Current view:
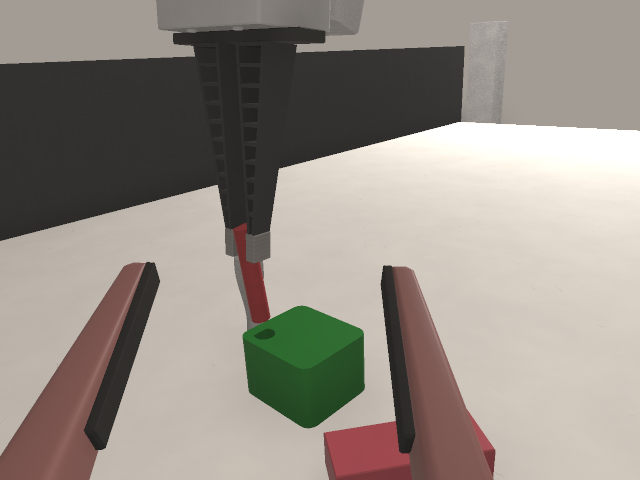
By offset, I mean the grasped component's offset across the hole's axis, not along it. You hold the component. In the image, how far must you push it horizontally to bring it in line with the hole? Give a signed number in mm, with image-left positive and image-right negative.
-1.3 mm
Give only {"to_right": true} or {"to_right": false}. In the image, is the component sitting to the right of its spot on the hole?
{"to_right": false}
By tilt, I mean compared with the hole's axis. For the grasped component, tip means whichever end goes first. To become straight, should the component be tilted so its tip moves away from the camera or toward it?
It should be tilted so its tip moves toward the camera.
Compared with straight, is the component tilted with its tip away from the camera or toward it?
It's tilted with its tip away from the camera.
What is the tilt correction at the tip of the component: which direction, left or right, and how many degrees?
Left, 5°
